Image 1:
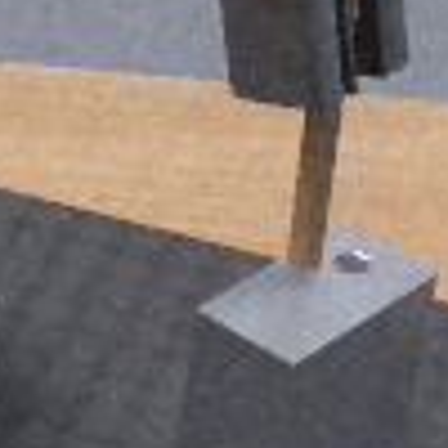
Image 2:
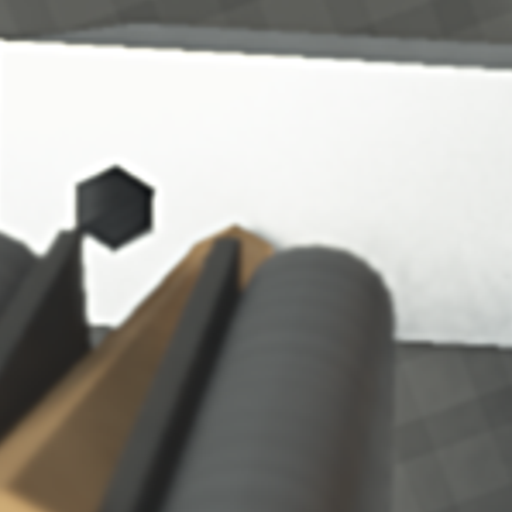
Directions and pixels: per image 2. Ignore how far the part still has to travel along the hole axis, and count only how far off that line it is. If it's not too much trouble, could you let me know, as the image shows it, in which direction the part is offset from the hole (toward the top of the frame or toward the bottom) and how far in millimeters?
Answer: Toward the bottom of the frame, 4.4 mm
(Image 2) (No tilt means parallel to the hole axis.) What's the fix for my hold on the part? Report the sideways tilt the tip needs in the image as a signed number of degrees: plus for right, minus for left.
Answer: 3°
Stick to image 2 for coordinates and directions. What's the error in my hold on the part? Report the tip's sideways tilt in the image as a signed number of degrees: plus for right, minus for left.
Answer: -3°
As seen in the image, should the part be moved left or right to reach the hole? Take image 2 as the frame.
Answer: Left
